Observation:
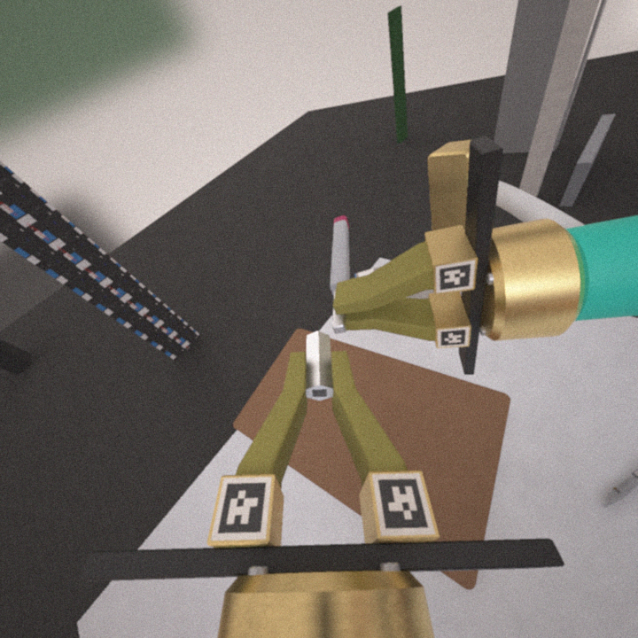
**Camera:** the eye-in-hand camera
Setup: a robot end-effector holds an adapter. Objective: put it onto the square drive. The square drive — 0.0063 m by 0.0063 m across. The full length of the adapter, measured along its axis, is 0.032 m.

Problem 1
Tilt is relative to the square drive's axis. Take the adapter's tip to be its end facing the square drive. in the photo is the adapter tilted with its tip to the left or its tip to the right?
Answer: left
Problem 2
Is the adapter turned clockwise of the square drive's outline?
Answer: Yes.
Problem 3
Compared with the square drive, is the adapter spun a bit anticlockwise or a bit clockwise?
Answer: clockwise
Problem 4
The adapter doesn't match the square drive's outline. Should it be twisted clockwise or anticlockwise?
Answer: anticlockwise
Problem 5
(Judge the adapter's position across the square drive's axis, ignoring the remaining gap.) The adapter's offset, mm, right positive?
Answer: -11 mm
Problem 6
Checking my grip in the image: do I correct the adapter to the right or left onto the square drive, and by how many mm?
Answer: Right, 11 mm
